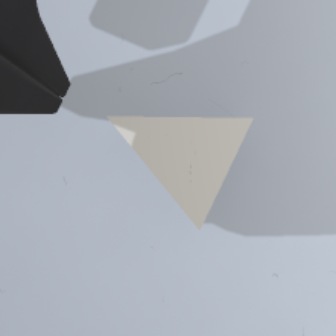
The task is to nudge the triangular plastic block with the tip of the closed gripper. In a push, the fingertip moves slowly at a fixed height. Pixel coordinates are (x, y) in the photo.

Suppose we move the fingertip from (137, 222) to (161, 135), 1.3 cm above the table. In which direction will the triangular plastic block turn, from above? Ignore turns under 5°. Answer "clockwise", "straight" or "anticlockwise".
clockwise

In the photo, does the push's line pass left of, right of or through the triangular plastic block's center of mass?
Left of it

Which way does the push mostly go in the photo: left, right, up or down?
up
